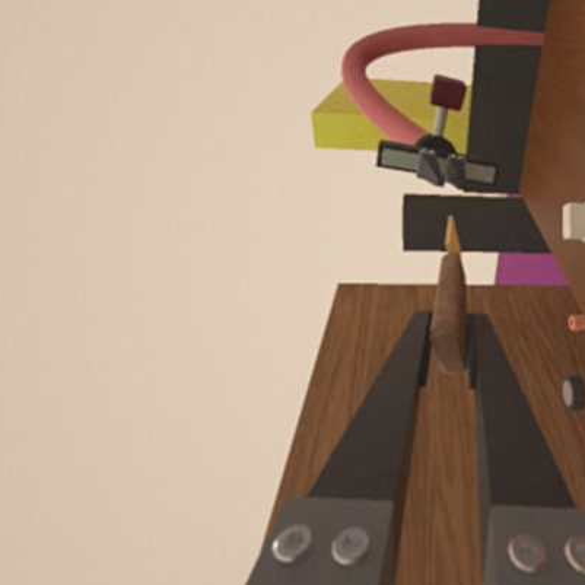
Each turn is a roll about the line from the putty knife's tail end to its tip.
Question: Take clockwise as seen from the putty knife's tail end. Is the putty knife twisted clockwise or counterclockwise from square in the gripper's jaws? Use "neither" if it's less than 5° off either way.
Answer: counterclockwise
